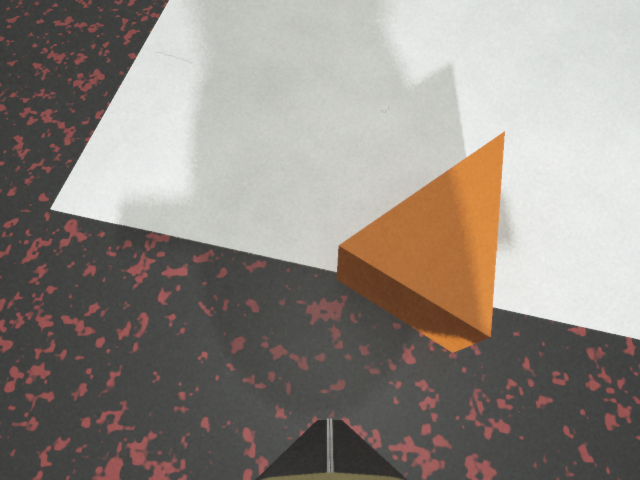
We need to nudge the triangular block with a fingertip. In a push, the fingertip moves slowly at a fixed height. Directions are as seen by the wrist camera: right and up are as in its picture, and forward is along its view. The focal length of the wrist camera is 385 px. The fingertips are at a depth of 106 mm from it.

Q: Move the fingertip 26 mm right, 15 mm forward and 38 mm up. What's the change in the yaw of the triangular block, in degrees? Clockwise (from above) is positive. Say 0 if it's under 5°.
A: 0

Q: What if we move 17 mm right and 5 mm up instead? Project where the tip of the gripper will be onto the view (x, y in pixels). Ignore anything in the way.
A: [390, 409]
